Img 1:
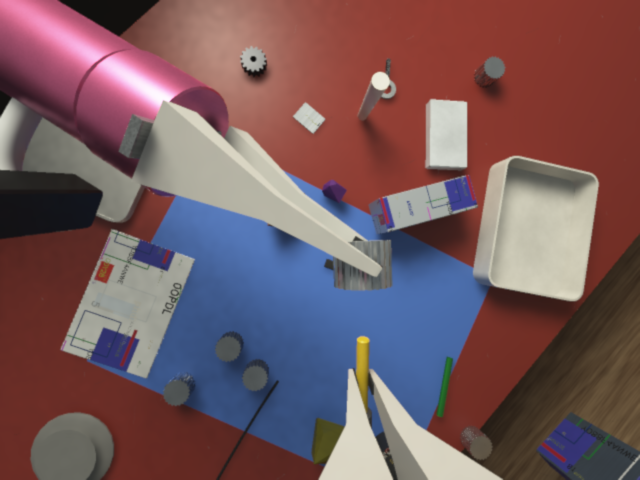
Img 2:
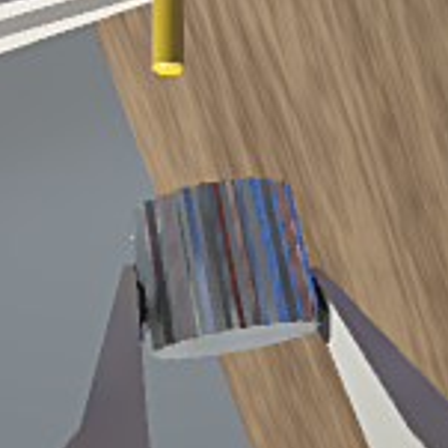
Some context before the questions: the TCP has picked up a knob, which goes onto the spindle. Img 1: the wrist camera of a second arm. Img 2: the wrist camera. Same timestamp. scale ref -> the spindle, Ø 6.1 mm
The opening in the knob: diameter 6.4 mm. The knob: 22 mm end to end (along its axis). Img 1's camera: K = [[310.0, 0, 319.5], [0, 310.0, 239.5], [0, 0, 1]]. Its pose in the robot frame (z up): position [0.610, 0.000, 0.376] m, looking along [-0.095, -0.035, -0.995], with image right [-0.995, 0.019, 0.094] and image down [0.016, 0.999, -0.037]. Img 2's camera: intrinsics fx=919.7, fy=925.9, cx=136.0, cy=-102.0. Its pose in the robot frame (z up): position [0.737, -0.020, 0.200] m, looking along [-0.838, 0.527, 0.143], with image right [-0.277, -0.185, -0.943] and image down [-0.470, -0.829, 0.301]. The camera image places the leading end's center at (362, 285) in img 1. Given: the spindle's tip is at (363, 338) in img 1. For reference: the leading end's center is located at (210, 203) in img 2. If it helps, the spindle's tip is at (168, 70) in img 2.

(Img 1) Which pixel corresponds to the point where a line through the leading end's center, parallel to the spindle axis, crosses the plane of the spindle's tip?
(361, 332)
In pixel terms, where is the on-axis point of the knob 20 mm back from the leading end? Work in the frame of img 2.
(233, 329)
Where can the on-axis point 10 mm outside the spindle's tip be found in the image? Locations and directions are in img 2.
(169, 123)
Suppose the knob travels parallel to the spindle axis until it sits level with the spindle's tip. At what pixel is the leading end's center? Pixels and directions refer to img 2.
(205, 69)
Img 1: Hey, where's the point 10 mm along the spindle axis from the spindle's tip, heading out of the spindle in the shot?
(363, 319)
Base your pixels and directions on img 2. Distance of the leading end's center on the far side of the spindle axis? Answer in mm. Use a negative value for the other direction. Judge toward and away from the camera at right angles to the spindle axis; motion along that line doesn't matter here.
-0.6
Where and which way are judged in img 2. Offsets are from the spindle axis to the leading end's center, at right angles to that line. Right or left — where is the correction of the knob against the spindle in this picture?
Left
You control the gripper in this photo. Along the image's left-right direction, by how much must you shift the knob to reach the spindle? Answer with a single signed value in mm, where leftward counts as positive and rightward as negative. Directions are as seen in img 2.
+7.0 mm
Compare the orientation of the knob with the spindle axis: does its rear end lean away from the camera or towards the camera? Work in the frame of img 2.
towards
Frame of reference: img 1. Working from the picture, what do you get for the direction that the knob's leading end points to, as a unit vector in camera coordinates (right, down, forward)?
[0.04, 1.00, 0.00]
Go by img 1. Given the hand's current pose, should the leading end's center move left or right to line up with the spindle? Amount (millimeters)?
right, 0.7 mm
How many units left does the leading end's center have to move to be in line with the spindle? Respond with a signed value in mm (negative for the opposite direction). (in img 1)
-0.7
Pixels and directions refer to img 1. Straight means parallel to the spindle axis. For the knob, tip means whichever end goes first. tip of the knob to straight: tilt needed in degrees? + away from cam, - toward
+9°
